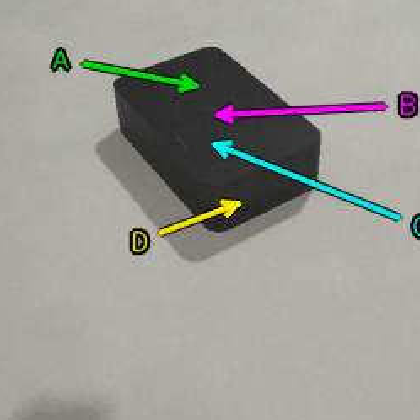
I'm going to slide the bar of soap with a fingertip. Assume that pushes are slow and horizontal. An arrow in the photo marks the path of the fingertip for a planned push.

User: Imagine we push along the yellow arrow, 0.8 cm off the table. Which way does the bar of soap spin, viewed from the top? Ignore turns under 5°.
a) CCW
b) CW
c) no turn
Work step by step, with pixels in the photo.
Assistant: The push goes from [160, 232] to [237, 203].
In the photo, it goes mostly right.
The center of mass is at [214, 131]. Projected to the push's height, it's at [214, 138].
The push's line passes below the center of mass.
Pushing right, below the center of mass, turns it counterclockwise.
Answer: a
